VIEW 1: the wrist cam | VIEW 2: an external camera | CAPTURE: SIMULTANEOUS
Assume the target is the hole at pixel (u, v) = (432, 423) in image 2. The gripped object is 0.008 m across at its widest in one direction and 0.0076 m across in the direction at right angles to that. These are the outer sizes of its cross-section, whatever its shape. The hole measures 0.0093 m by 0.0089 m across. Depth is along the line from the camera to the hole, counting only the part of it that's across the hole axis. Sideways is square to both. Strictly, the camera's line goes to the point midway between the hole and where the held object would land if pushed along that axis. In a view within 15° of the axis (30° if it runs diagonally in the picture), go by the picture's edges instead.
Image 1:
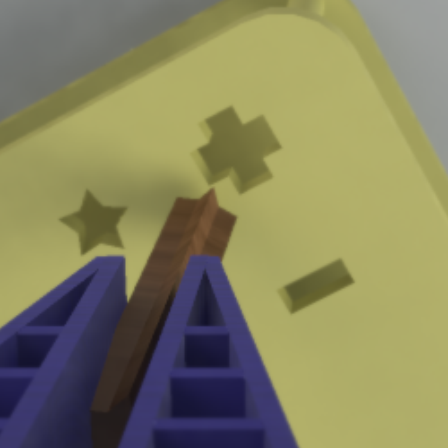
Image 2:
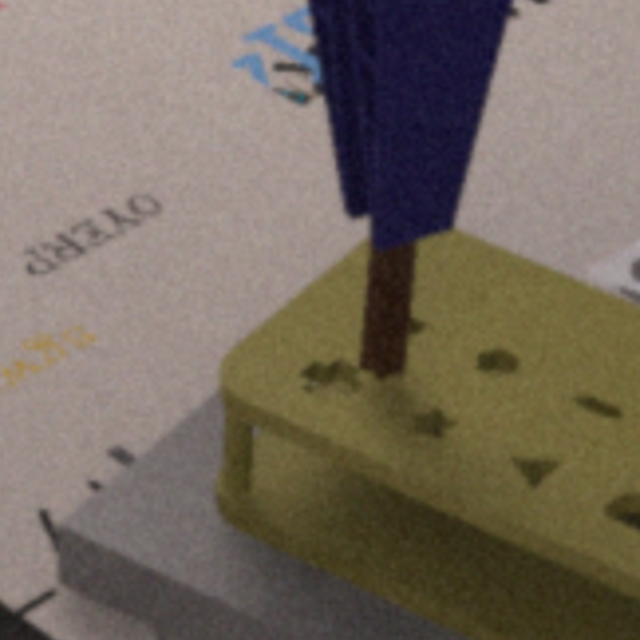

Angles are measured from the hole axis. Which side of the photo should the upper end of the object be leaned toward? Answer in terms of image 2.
The left.
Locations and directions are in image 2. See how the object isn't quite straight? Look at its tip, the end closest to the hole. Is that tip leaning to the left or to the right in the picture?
Left
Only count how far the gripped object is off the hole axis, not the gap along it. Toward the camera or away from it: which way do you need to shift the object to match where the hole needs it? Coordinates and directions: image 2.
Toward
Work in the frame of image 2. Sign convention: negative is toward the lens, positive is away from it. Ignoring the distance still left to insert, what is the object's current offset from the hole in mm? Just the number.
11.4
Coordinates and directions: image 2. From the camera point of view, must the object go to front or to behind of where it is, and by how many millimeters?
To front, 11.4 mm
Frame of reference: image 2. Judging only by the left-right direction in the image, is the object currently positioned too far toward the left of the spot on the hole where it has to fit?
Yes
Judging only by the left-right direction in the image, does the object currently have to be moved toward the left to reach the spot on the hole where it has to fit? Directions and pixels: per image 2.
No
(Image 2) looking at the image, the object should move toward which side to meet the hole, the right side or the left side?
the right side
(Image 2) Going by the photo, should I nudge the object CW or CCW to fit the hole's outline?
Nudge it 29° CCW.
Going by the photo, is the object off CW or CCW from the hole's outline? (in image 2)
It's off 29° CW.
